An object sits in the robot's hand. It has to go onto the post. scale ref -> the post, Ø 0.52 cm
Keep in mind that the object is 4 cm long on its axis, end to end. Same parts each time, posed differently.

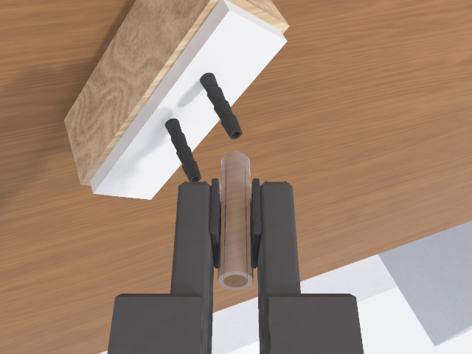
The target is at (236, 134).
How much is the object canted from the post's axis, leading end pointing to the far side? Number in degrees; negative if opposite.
17
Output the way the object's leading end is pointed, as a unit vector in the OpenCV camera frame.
[0.00, -0.73, 0.68]

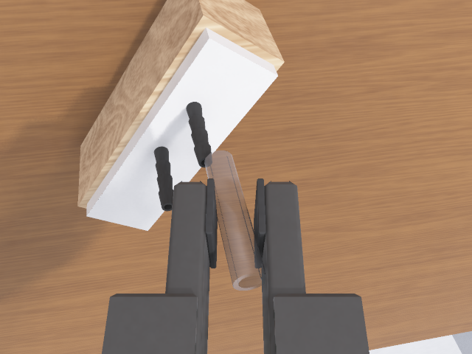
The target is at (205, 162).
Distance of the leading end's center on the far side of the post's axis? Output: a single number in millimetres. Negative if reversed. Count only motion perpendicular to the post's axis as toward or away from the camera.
0
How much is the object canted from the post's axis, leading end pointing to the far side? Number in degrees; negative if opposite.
-2
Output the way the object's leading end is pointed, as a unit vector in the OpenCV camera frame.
[-0.21, -0.75, 0.63]

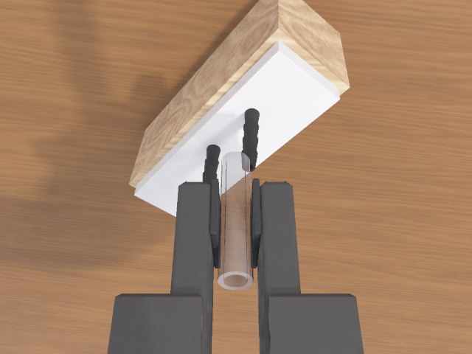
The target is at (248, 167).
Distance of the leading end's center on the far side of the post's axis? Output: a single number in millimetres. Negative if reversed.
-3
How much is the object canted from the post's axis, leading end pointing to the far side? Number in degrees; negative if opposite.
0
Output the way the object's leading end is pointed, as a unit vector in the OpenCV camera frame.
[0.00, -0.73, 0.68]

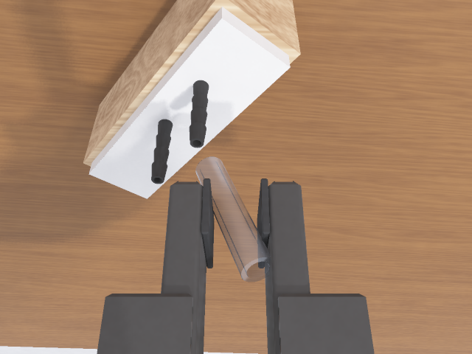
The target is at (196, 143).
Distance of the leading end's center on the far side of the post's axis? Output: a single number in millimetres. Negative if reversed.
5
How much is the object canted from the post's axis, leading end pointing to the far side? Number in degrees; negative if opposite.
13
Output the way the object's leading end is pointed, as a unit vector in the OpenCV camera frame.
[-0.32, -0.61, 0.72]

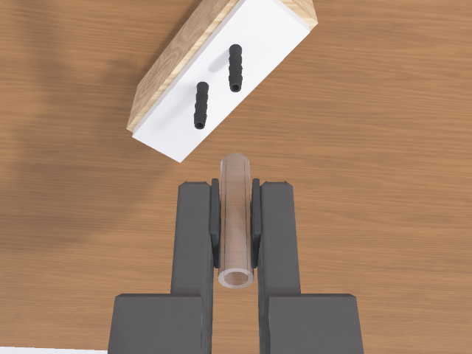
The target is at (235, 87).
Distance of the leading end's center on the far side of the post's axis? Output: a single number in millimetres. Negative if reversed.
0
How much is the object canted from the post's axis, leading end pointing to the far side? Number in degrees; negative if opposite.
3
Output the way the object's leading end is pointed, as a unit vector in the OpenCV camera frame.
[-0.01, -0.70, 0.72]

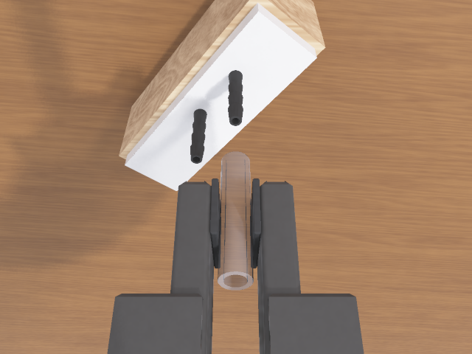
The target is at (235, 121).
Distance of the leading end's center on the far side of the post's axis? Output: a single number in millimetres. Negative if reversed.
0
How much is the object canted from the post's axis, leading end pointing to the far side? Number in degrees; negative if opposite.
0
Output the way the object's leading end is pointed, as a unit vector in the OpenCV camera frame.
[0.00, -0.73, 0.68]

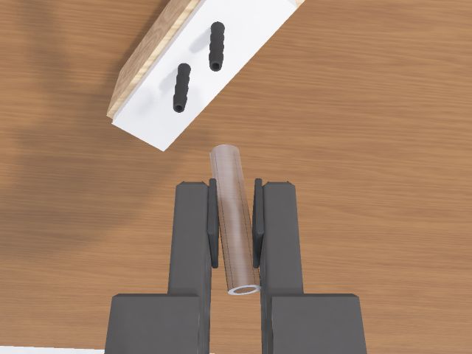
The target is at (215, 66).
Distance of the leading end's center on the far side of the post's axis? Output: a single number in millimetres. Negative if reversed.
6
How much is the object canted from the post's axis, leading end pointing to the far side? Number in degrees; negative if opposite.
-15
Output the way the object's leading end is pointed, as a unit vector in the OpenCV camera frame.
[-0.14, -0.88, 0.46]

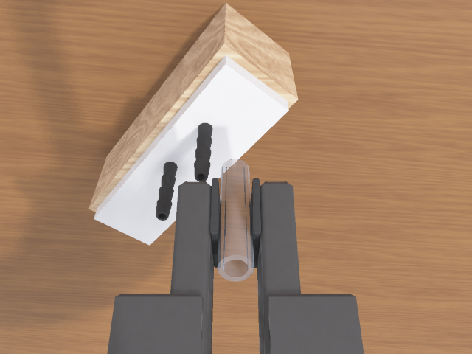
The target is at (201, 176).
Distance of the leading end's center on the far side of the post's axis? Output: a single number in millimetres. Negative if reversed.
-4
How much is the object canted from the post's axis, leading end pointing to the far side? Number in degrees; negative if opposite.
6
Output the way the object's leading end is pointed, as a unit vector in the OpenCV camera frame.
[0.00, -0.58, 0.82]
